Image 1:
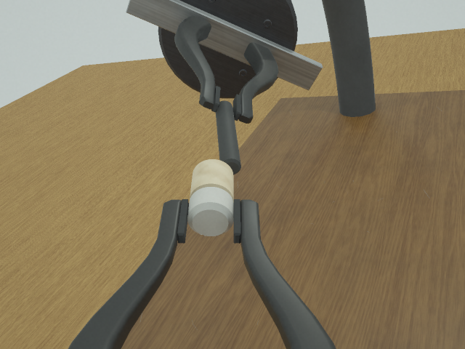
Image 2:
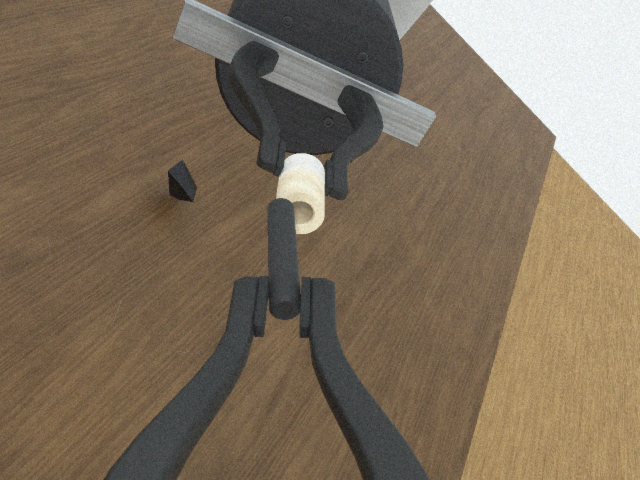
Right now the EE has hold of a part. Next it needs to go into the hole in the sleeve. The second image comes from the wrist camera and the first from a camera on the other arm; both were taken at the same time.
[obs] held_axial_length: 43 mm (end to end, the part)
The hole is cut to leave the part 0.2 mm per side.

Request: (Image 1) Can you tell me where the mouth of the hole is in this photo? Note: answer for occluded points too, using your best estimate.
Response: (213, 176)

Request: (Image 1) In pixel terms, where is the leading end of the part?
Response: (230, 168)

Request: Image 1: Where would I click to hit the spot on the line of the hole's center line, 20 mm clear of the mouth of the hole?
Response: (214, 145)

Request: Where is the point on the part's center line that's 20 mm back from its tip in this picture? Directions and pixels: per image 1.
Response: (227, 137)

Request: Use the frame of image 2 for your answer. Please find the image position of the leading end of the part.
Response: (280, 207)

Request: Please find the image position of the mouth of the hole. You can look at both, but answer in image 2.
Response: (299, 213)

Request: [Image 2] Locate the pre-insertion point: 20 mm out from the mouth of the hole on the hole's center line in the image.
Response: (297, 255)

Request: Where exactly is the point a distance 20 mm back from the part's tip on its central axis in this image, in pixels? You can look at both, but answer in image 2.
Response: (282, 249)

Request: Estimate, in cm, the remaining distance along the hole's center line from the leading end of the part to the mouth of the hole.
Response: 0.27 cm

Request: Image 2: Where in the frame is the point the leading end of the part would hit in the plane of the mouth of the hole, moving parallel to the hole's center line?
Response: (281, 202)

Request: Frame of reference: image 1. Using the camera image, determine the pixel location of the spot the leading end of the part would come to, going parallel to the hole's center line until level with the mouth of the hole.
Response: (230, 173)

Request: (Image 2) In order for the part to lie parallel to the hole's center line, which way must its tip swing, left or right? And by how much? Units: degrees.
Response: Right, 5 deg

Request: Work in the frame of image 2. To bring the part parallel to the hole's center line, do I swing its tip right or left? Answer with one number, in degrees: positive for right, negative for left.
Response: 5

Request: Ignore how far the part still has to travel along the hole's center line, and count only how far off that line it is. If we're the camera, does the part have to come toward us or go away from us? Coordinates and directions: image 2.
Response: away from us

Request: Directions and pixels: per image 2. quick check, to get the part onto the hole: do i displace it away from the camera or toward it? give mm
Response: away from the camera, 3.5 mm

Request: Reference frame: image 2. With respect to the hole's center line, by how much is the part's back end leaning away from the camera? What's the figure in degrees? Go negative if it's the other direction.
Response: -1

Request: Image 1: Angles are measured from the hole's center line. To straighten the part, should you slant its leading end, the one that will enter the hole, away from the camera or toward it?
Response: toward
